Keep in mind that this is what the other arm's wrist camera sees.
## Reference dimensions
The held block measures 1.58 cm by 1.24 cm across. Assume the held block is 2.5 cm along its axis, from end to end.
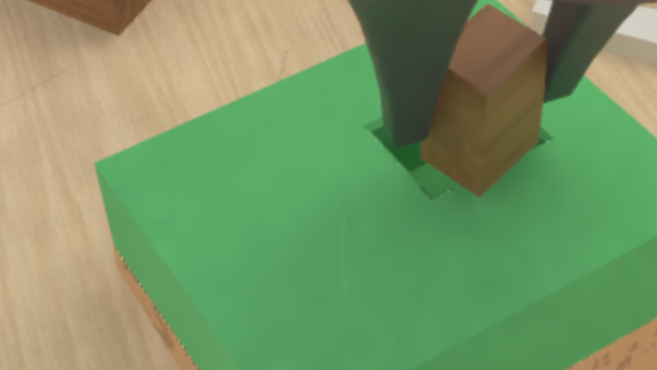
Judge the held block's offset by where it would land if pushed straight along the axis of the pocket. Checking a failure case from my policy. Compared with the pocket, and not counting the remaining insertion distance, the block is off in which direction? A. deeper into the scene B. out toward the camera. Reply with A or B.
B

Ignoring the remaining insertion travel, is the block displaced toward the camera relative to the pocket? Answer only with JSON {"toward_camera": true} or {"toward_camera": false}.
{"toward_camera": true}

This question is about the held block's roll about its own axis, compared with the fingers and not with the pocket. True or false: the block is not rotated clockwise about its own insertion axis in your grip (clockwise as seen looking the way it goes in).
True

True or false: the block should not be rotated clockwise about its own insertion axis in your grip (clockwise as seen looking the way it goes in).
False

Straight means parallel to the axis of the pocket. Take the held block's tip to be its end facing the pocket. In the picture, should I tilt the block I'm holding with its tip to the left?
No

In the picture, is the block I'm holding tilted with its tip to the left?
Yes

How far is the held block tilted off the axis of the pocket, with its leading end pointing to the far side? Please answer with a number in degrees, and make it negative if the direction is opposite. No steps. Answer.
7

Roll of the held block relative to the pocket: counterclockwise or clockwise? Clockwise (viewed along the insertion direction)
counterclockwise

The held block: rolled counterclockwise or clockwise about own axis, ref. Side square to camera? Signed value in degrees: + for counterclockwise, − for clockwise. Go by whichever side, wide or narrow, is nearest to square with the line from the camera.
-36

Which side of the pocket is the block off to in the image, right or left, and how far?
Right, 4 mm

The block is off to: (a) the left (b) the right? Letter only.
b
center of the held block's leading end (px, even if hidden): [480, 151]
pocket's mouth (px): [457, 132]
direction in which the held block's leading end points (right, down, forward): [0.00, 0.68, 0.73]
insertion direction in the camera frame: [0.06, 0.76, 0.65]
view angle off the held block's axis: 40 deg
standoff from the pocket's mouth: 1 mm
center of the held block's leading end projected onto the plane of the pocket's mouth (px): [480, 157]
